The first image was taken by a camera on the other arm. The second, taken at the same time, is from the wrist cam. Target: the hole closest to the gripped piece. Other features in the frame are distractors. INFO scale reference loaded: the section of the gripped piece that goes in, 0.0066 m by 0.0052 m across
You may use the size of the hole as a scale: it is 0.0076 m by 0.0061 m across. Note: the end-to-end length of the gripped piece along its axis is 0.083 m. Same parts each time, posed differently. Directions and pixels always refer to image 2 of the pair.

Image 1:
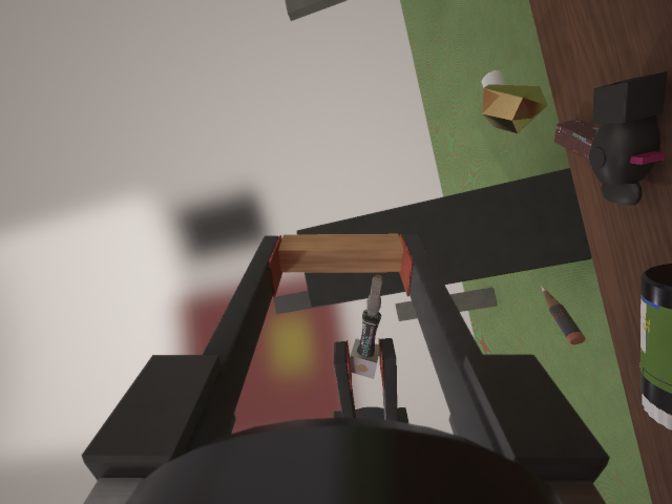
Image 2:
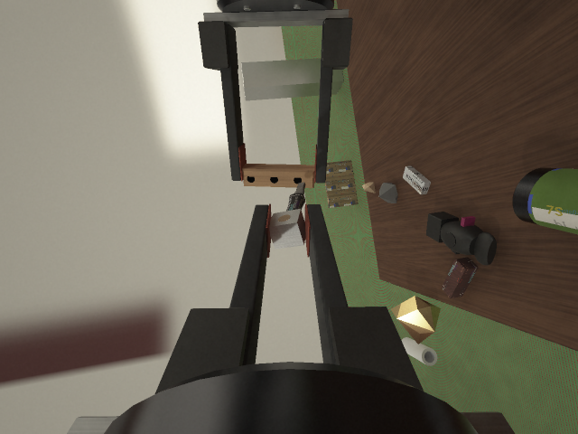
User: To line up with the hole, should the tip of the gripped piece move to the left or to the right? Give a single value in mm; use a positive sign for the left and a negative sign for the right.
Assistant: 4.4
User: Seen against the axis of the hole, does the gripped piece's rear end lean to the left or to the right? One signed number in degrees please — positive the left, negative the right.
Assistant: 4
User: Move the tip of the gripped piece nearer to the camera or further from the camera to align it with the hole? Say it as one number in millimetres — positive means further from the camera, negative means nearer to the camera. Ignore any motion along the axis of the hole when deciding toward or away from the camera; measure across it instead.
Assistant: 0.8
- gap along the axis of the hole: 8.9 mm

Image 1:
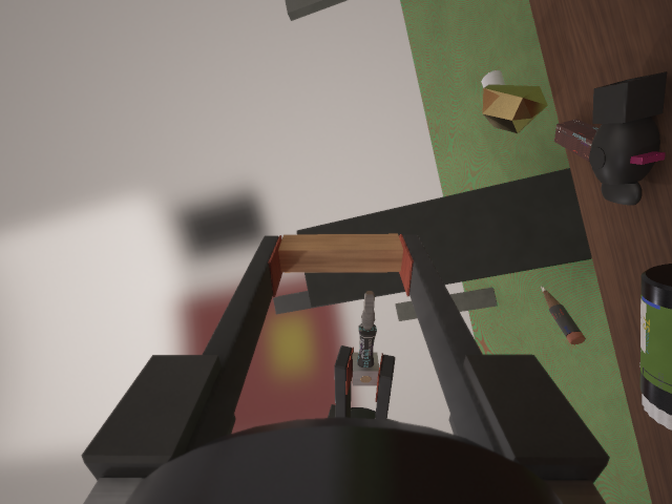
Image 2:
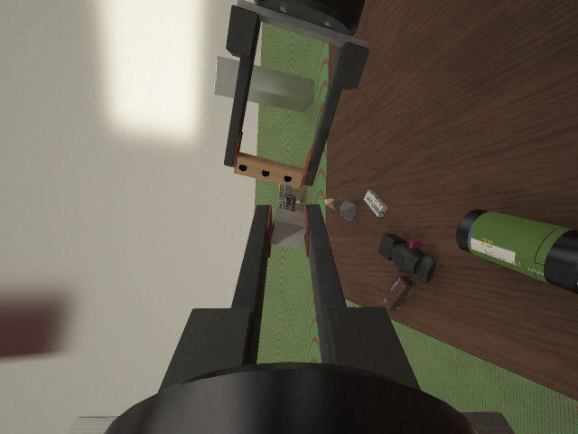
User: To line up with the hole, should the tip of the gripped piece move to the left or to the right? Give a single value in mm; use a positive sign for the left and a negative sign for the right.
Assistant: -0.1
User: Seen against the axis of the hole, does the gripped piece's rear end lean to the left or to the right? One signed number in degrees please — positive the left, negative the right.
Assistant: 0
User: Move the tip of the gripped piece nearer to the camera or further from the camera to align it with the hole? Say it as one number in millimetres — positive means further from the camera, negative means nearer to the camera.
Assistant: 0.1
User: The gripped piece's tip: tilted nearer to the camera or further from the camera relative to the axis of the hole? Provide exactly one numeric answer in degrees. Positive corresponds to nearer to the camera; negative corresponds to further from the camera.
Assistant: 0
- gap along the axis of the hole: 21.6 mm

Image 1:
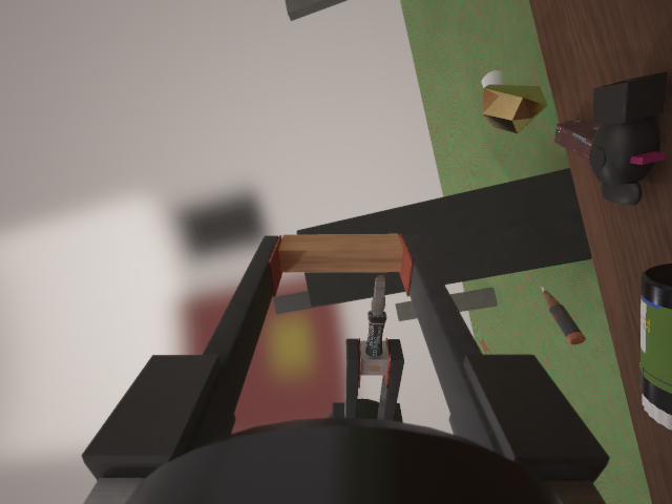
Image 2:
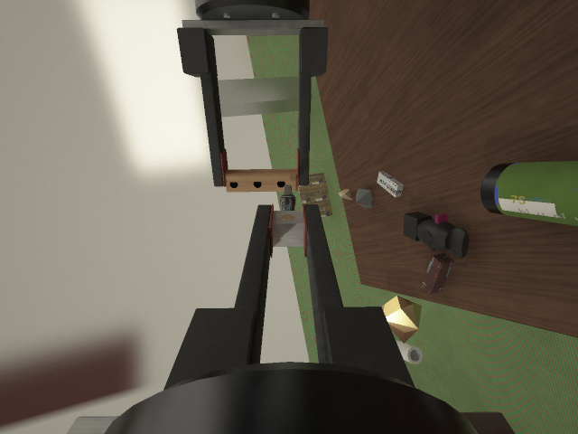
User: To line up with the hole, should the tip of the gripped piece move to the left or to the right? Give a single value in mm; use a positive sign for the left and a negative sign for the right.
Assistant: 6.0
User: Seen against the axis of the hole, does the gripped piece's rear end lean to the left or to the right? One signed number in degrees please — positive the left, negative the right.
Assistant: 1
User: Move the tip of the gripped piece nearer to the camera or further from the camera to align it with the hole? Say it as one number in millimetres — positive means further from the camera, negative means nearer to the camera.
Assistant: 0.8
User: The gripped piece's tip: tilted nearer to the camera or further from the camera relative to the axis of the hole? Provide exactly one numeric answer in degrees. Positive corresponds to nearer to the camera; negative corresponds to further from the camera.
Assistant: 0
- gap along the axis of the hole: 8.9 mm

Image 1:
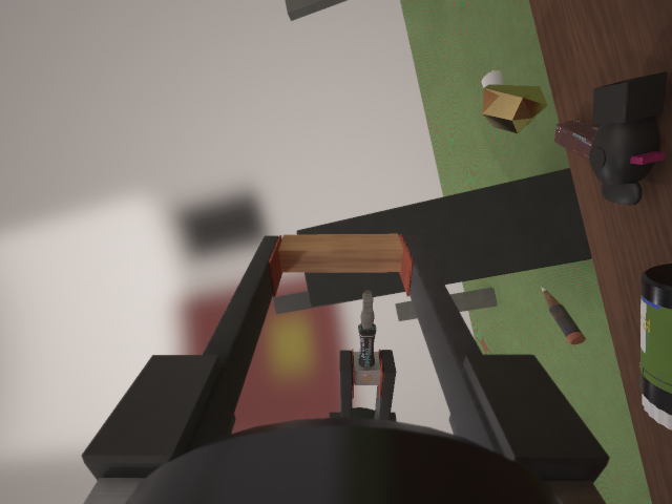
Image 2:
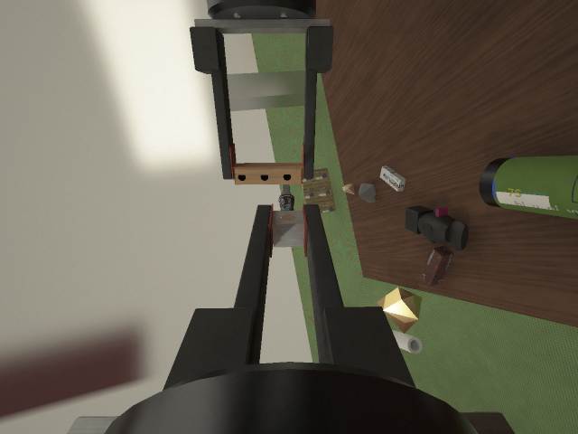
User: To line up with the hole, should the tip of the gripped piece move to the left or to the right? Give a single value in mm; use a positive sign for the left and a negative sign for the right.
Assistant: -1.1
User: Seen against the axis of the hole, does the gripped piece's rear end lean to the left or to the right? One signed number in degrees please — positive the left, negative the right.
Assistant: -1
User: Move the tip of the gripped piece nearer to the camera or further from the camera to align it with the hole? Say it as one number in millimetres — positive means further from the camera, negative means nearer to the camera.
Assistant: -0.7
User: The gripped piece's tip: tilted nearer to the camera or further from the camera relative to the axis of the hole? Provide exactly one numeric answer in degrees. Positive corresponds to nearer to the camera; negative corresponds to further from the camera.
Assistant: 0
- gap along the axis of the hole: 21.9 mm

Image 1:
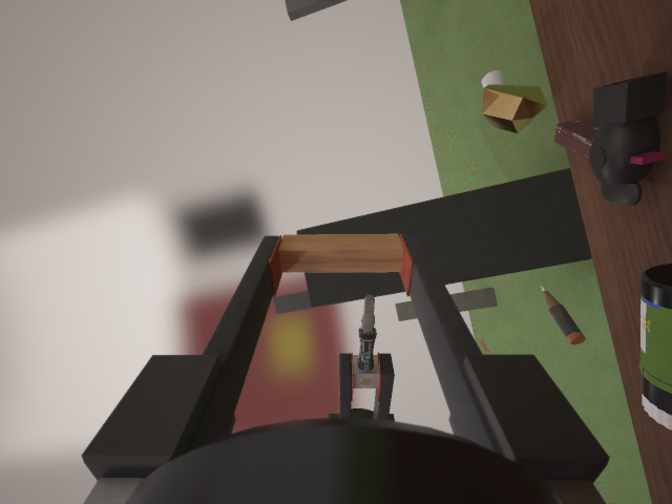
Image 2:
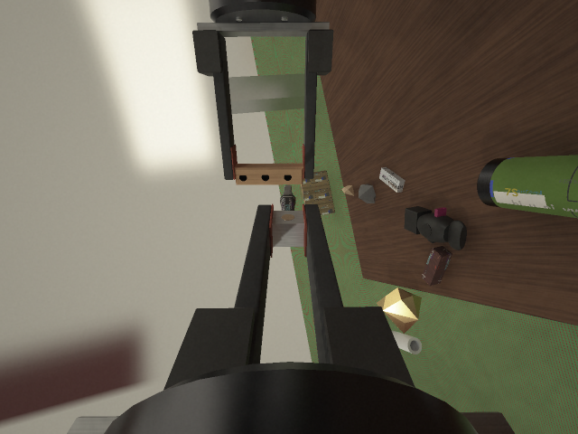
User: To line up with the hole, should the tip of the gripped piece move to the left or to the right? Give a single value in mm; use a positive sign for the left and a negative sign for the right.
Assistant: 0.0
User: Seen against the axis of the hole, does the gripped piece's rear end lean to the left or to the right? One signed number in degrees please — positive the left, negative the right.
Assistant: 0
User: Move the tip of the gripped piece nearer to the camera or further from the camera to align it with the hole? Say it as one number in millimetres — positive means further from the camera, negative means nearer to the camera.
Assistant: 0.0
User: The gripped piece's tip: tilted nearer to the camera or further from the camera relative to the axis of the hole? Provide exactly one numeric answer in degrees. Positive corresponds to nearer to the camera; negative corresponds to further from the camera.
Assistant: 0
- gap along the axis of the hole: 24.9 mm

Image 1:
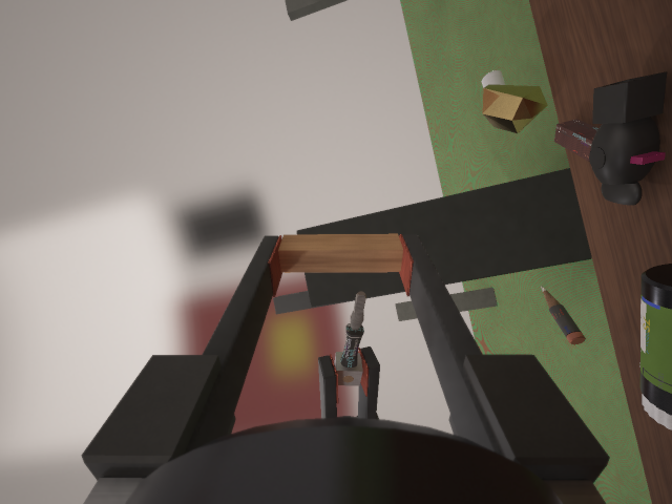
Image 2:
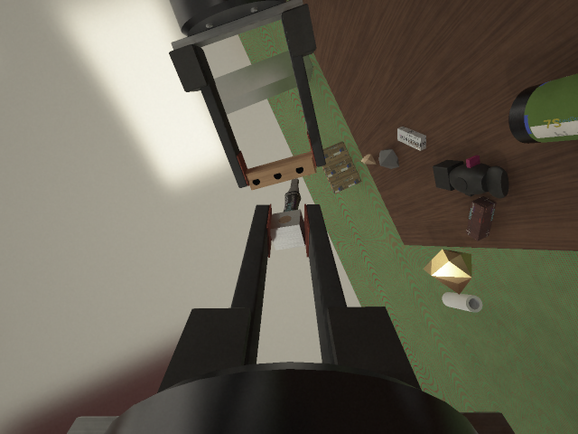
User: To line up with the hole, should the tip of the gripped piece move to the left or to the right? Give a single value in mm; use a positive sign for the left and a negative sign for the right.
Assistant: -5.2
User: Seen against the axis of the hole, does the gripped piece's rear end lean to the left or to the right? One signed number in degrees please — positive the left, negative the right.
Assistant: 6
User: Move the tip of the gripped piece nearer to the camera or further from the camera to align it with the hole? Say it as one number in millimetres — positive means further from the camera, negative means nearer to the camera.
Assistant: -0.4
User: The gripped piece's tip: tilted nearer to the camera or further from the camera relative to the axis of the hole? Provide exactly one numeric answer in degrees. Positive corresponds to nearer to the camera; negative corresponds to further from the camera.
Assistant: 1
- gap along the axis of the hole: 22.0 mm
